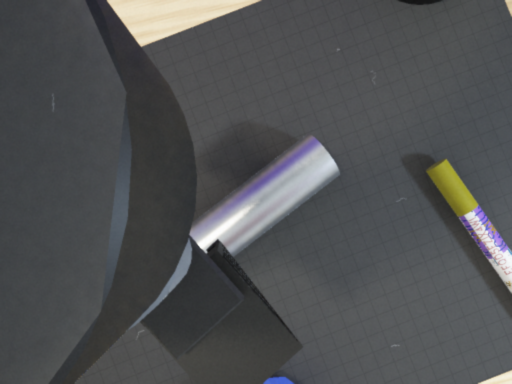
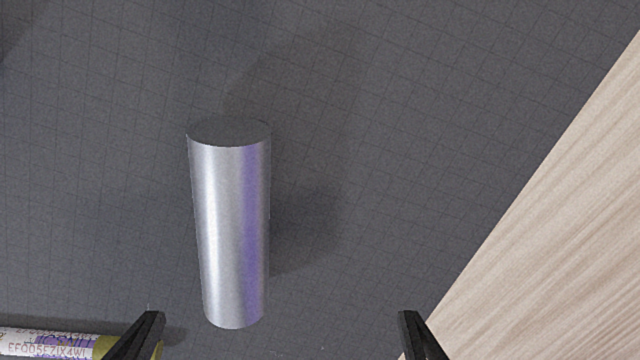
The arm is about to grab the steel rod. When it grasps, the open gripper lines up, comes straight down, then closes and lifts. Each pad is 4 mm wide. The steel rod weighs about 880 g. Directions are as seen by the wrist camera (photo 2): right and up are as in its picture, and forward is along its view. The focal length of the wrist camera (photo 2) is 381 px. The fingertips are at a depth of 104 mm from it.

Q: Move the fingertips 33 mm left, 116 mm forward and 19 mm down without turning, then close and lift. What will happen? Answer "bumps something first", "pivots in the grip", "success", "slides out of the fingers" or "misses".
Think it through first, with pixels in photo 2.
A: Open fingertips: [189, 277] and [299, 277]
Their height above the table: 12 mm
Way in: clear.
The fingers overlap it by 24 mm from their tips.
Width at the pads: 36 mm
Once gripped, the pads press on it head-on.
Weight: about 880 g
Center of mass: [233, 227], 39 mm horizontally from the middle of where it's gripped
That's more twist than the pads can resist.
Answer: pivots in the grip
